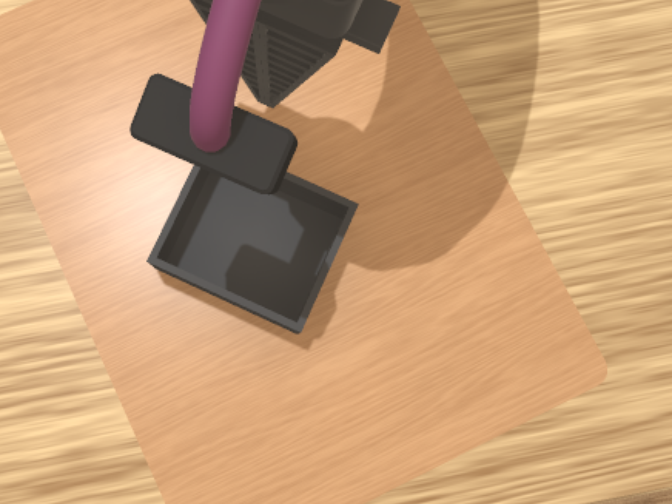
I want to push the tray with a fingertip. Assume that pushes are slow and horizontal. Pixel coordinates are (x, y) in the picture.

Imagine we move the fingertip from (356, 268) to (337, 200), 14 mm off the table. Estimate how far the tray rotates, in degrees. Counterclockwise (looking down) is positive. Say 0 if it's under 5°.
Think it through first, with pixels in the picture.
In the picture, it goes mostly up.
The center of mass is at (253, 239).
The push's line passes right of the center of mass.
Pushing up, right of the center of mass, turns it counterclockwise.
Answer: 21
